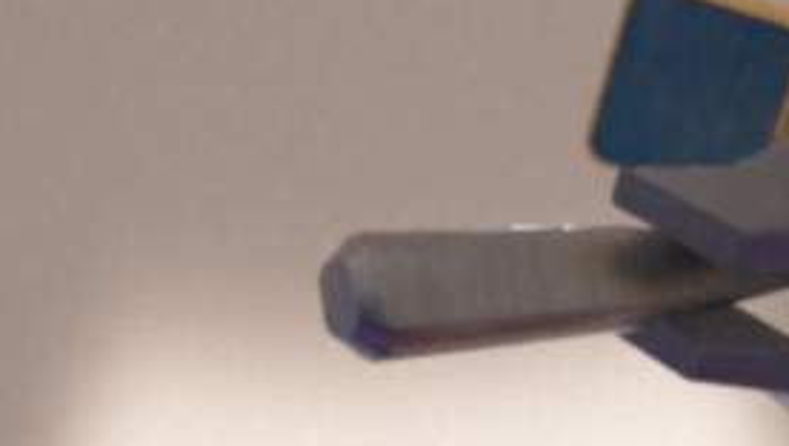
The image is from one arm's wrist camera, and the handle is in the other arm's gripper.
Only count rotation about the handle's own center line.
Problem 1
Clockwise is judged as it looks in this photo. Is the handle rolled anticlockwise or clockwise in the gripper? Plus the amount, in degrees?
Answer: 31° anticlockwise
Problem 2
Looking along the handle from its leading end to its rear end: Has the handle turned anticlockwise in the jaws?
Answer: yes
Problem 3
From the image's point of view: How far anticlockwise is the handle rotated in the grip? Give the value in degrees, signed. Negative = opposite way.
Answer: 31
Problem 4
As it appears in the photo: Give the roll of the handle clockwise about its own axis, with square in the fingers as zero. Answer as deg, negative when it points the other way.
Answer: -31
